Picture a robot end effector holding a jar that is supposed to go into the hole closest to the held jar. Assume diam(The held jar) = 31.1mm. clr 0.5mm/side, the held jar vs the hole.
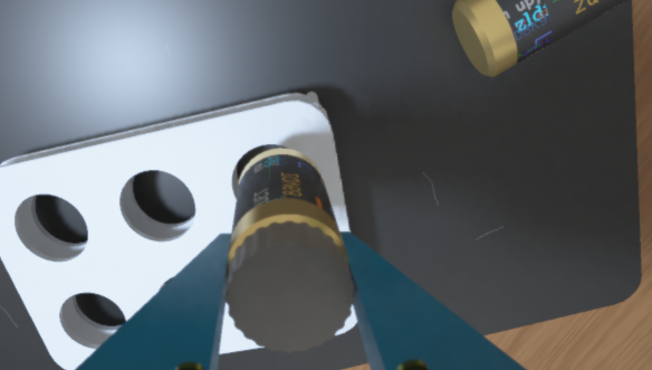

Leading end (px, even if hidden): [281, 188]
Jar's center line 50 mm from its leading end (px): [285, 248]
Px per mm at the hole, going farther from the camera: 2.4
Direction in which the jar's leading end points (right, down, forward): [0.00, -0.44, 0.90]
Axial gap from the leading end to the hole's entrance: 19 mm
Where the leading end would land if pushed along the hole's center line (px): [282, 173]

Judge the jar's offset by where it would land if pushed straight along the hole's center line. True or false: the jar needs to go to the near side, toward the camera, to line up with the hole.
False

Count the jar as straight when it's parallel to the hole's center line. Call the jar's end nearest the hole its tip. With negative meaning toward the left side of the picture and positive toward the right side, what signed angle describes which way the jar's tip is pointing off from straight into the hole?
-3°
